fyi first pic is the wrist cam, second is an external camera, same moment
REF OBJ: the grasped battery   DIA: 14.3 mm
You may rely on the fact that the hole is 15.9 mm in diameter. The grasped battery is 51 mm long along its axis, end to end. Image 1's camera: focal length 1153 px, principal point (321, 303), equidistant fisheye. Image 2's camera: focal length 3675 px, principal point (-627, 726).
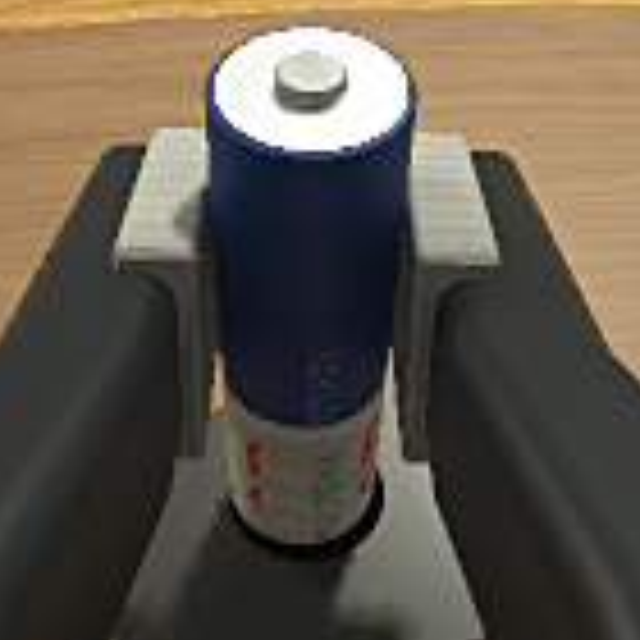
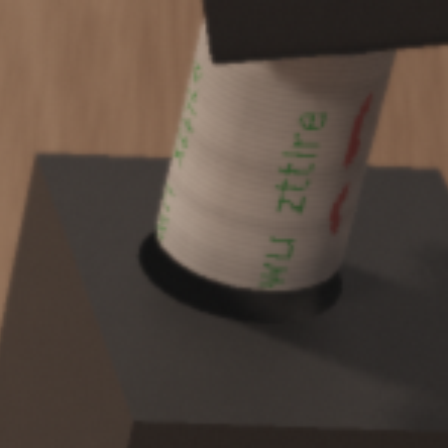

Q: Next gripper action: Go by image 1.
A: It's lined up and straight, so slide it straight in.
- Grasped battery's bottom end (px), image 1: (301, 482)
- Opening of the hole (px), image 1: (306, 493)
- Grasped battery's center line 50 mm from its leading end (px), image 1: (311, 85)
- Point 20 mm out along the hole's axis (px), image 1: (309, 376)
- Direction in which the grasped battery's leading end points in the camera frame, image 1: [-0.03, 0.65, 0.76]
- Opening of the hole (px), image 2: (240, 269)
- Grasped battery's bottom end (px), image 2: (248, 246)
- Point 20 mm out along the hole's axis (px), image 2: (296, 38)
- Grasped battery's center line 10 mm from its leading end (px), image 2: (275, 132)
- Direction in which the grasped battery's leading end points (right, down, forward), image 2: [-0.07, 0.79, 0.61]
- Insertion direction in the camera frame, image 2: [-0.07, 0.79, 0.61]
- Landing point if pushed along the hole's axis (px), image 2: (241, 273)
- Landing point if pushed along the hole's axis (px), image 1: (301, 495)
